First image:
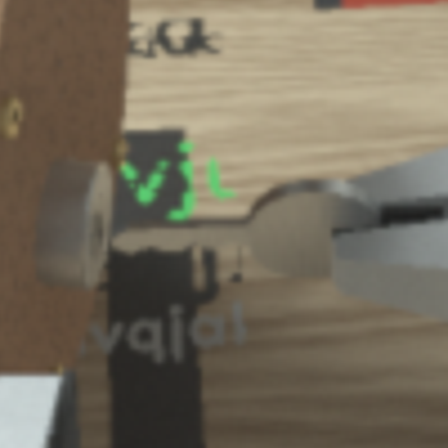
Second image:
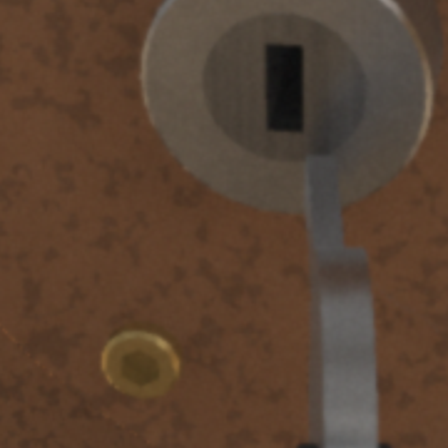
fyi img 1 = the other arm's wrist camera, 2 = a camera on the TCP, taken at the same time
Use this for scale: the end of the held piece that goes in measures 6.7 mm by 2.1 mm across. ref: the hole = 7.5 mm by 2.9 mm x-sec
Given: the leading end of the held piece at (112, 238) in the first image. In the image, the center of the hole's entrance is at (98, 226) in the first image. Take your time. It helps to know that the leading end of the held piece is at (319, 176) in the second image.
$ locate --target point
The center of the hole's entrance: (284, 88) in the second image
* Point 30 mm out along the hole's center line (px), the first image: (267, 245)
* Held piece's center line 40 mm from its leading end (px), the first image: (334, 228)
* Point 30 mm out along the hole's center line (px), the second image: (215, 294)
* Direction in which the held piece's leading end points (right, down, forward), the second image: [0.00, -0.39, 0.92]
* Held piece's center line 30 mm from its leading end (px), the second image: (336, 389)
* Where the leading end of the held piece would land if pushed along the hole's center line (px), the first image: (104, 237)
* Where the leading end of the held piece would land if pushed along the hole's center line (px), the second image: (321, 167)
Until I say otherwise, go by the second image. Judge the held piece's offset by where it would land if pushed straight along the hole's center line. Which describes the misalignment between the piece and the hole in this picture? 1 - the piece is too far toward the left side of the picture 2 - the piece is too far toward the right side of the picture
2
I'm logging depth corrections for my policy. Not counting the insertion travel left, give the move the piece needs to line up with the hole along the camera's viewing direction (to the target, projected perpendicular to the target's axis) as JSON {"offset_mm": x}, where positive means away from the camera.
{"offset_mm": -6}
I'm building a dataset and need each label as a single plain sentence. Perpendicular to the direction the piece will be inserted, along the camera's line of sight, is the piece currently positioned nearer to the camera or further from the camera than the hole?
It is positioned further from the camera.
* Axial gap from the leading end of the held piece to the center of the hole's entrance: 1 mm
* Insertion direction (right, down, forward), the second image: [0.17, -0.40, 0.90]
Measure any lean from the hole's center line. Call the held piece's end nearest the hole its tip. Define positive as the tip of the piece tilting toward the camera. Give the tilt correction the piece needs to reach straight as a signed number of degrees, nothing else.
3.9
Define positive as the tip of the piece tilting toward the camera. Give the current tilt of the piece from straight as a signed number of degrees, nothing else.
-3.9
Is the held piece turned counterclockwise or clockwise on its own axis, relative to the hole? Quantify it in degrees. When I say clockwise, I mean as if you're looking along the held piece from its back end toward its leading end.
Clockwise, 1.5°
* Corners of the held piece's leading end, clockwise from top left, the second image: (305, 164), (333, 164), (332, 187), (304, 187)
